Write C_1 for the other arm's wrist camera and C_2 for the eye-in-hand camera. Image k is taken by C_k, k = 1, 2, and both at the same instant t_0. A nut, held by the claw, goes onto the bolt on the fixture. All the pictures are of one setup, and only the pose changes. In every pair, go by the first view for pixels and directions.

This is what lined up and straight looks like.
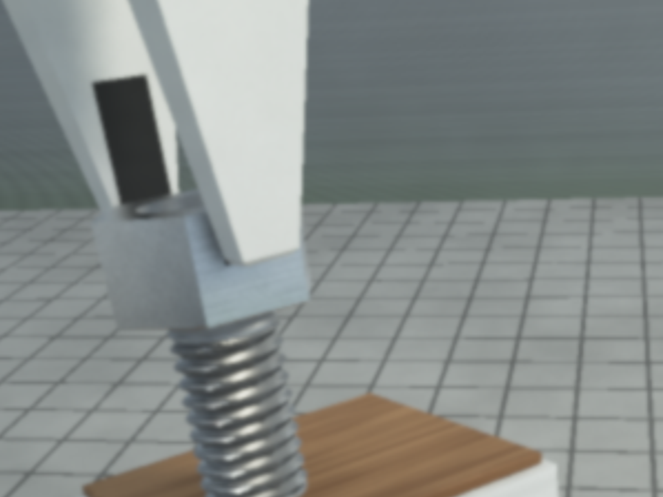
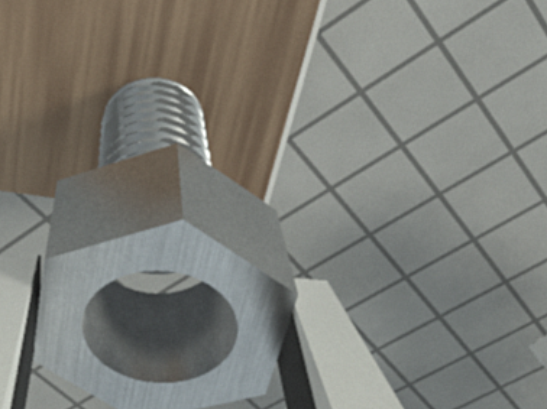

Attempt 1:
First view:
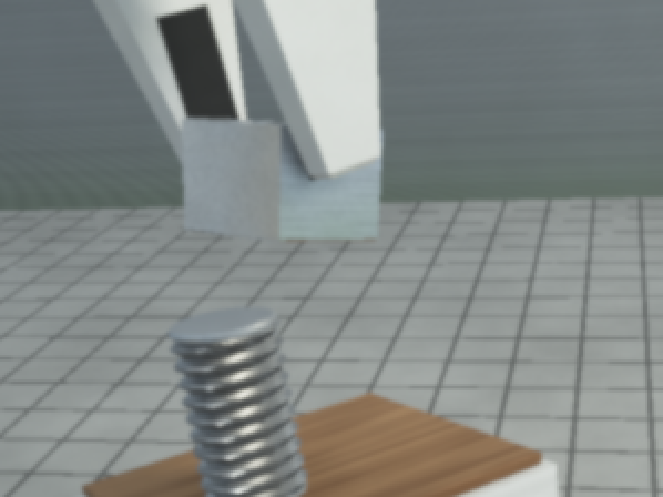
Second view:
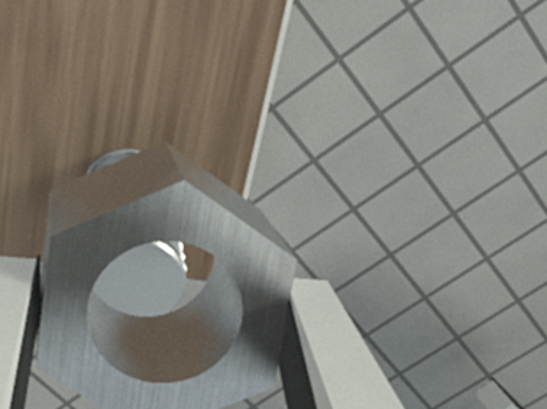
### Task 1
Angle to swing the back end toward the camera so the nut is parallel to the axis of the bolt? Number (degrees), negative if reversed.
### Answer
1.9

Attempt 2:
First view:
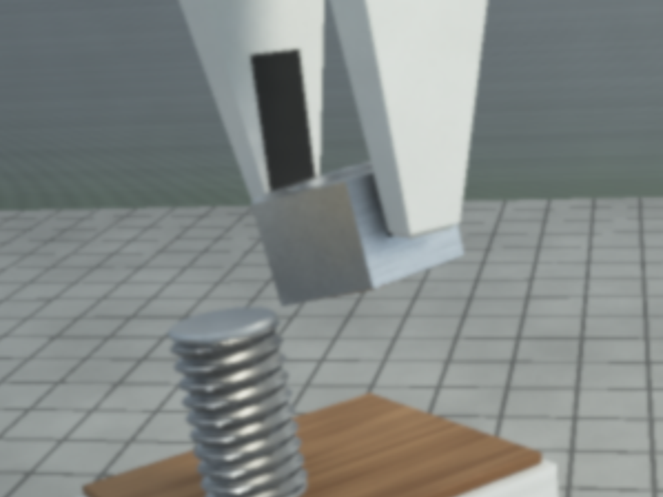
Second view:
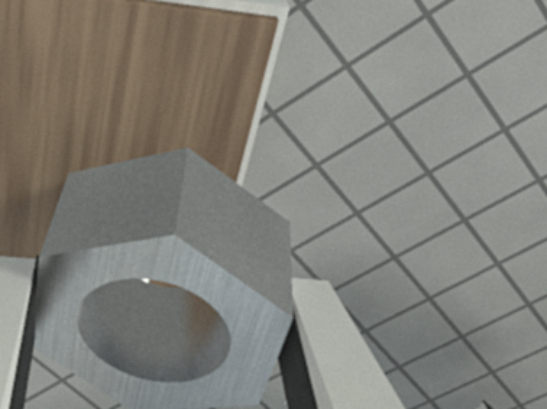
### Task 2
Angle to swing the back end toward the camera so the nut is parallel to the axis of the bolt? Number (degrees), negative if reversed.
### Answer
3.3
